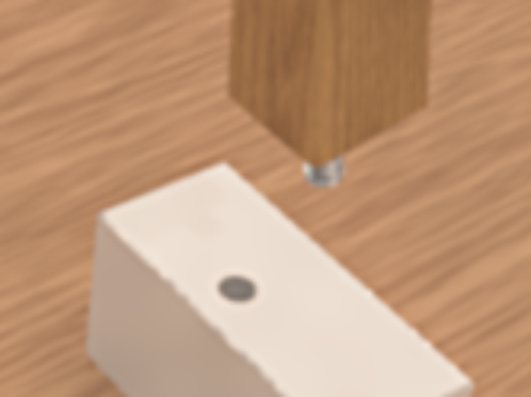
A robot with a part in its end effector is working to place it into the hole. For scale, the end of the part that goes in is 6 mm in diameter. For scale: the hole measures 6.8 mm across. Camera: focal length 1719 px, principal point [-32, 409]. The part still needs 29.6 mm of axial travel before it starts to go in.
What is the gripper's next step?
Tilt the part's top 7° right and 8° away from the camera, pivoting on its tip. Shift the part 1.01 cm left and 0.39 cm away from the camera. Then slide it straight in.
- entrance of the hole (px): [237, 289]
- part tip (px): [323, 175]
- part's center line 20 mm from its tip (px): [327, 76]
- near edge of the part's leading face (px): [321, 188]
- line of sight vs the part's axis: 45°
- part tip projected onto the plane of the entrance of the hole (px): [294, 314]
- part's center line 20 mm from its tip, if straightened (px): [346, 67]
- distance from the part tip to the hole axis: 1.09 cm
